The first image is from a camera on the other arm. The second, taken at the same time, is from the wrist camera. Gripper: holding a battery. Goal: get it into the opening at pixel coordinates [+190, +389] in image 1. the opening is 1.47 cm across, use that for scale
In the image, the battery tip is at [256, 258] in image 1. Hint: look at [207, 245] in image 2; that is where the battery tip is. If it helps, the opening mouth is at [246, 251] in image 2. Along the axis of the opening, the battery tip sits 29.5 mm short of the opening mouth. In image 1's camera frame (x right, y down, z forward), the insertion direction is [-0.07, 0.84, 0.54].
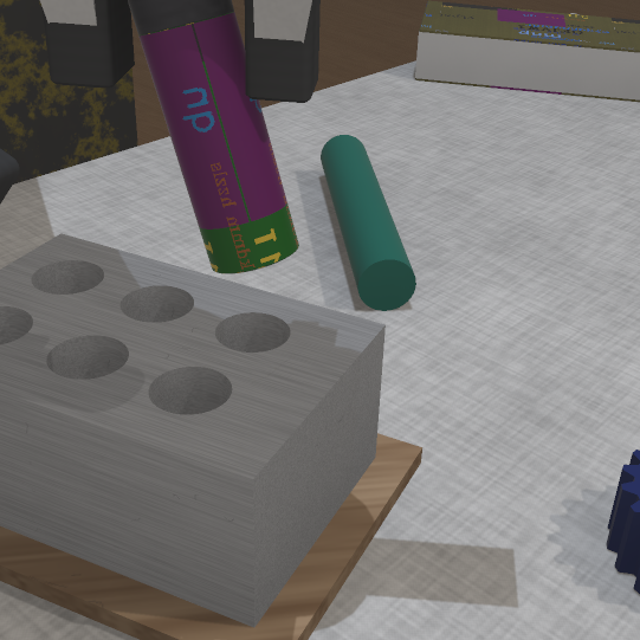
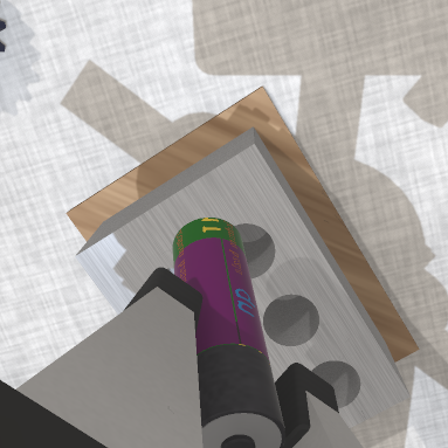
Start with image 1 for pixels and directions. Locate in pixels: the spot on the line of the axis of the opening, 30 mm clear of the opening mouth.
[182, 239]

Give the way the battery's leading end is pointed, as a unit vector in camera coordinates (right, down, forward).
[0.23, 0.90, 0.37]

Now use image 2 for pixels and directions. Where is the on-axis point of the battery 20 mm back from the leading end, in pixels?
[217, 309]

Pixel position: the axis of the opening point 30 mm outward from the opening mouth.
[245, 294]

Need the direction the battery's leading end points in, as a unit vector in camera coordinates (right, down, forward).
[-0.12, -0.59, 0.80]

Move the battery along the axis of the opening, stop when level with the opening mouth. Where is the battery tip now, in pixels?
[214, 211]

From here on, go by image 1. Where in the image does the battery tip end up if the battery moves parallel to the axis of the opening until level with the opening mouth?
[257, 407]

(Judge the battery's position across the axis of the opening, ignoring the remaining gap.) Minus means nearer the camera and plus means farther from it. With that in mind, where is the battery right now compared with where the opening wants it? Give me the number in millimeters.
-6.1 mm

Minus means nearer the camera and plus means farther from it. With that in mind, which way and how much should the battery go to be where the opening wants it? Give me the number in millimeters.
+6.1 mm

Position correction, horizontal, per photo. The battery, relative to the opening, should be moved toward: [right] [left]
Left

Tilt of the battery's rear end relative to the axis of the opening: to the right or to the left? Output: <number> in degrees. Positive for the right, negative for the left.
-15

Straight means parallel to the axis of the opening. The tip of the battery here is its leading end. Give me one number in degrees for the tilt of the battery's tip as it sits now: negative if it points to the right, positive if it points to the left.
-15°

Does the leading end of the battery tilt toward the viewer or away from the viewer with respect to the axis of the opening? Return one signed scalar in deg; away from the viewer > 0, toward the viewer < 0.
-13

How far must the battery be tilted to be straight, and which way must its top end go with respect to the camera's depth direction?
13 degrees, top end toward the camera

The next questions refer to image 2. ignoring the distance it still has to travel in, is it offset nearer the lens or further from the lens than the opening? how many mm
nearer the lens, 9.7 mm

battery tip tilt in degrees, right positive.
-9
